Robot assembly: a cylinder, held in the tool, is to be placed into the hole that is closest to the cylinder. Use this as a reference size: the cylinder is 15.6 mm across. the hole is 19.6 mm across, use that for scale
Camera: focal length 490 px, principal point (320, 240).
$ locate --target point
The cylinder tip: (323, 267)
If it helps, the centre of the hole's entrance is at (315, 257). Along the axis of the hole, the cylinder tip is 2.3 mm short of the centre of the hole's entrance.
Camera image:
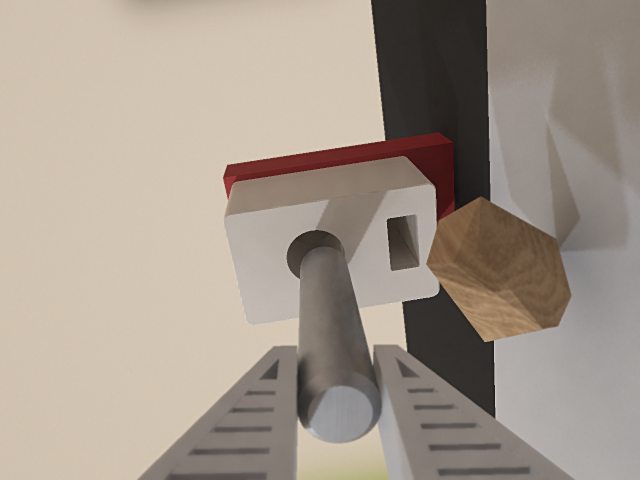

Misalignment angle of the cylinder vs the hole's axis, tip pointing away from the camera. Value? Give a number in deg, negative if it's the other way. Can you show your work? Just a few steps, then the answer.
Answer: If it were straight, the cylinder would be seen about 28° from end-on
It's seen about 20° from end-on
Its tail end leans 28 - 20 = 8° closer to the camera, so its tip points farther from the camera
So: 8
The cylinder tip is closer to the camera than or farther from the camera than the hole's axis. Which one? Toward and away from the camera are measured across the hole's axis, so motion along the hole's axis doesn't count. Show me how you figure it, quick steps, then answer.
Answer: Tip at (323, 267), hole at (315, 257)
Gap along the axis ≈ 2.3 mm
Pushed straight in, it lands at (323, 264)
Its miss has a component of 8.1 px farther from the camera
Scale that way ≈ 2.67 px/mm
Offset = 8.1 / 2.67 = 3.0 mm
So: Farther
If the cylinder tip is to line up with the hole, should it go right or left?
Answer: Left
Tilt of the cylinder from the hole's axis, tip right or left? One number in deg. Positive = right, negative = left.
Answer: 2
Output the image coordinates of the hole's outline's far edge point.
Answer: (320, 282)
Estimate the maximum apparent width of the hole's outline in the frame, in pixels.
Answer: 59
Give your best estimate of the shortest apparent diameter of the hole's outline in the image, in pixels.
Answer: 52
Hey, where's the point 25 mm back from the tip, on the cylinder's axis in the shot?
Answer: (327, 296)
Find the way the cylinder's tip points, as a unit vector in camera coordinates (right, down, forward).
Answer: [-0.03, -0.28, 0.96]
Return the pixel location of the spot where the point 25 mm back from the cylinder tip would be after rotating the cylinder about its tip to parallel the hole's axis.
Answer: (331, 307)
